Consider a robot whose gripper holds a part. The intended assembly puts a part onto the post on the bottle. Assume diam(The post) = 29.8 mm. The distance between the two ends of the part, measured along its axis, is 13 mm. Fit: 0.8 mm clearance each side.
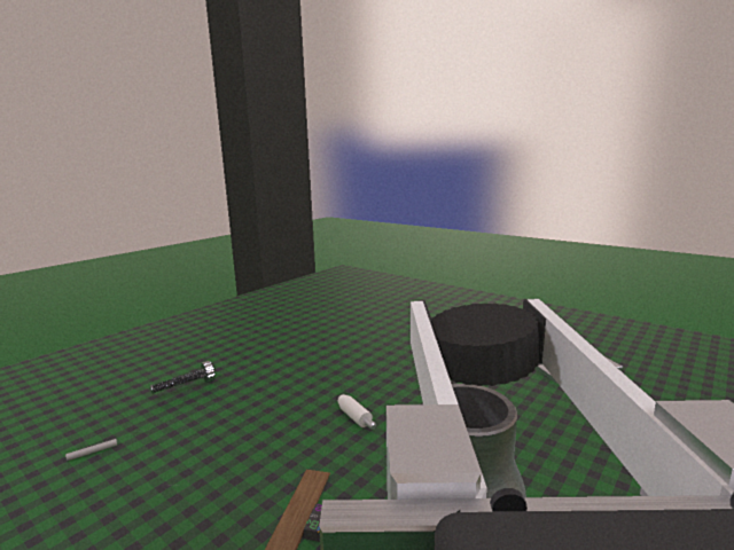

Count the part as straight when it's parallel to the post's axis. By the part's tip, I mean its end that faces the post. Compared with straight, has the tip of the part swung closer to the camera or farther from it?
farther
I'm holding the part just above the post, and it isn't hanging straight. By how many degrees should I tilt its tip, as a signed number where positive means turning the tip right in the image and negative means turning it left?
-7°
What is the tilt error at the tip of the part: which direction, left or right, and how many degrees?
Right, 7°
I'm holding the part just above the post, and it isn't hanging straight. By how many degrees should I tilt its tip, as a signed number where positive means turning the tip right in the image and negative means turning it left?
-7°
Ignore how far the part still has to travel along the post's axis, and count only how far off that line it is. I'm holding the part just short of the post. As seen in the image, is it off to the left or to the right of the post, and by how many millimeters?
To the right, 4 mm
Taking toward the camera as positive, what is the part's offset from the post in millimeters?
-10 mm
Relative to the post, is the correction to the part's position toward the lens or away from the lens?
Toward the lens
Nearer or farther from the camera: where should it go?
nearer
